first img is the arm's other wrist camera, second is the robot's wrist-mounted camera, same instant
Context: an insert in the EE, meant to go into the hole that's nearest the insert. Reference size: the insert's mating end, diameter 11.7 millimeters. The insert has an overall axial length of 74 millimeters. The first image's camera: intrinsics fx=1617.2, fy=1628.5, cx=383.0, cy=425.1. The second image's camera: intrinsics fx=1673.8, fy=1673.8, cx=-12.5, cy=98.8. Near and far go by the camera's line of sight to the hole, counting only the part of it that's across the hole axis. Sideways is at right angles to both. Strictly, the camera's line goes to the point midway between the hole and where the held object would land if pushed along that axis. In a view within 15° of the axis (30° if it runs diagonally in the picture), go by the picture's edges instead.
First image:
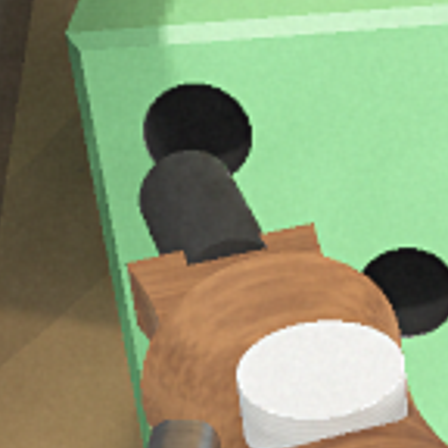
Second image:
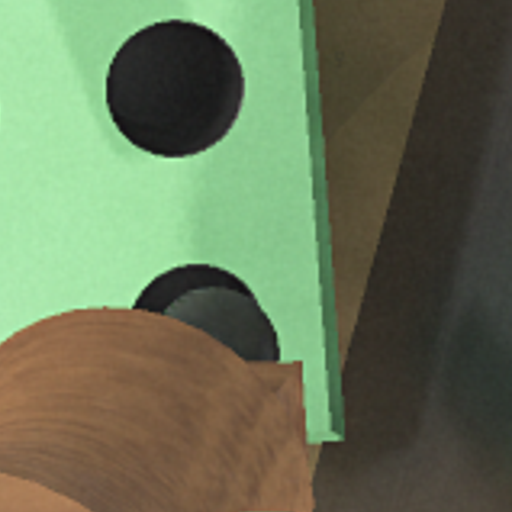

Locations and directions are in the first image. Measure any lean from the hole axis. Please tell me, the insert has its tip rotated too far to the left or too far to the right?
Too far to the left.

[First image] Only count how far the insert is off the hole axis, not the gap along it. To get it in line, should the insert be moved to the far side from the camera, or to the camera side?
To the camera side, 2.0 mm.

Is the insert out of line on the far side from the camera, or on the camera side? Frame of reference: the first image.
On the far side from the camera, 2.0 mm.
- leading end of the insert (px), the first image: [186, 193]
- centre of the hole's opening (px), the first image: [197, 134]
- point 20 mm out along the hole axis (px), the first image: [183, 207]
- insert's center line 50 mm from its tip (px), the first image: [300, 427]
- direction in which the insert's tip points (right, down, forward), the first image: [-0.31, -0.55, 0.77]
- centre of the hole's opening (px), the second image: [195, 330]
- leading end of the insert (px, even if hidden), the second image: [217, 347]
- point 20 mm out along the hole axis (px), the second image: [224, 392]
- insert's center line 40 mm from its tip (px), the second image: [120, 493]
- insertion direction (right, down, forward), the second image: [0.00, -0.14, 0.99]
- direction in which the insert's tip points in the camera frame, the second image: [0.30, -0.12, 0.95]
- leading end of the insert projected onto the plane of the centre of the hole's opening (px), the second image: [200, 311]
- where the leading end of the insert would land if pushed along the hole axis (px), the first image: [195, 149]

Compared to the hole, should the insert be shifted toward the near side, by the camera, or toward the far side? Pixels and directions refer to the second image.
Toward the far side, 1.6 mm.

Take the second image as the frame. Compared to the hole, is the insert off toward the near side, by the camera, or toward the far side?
Toward the near side, 1.6 mm.
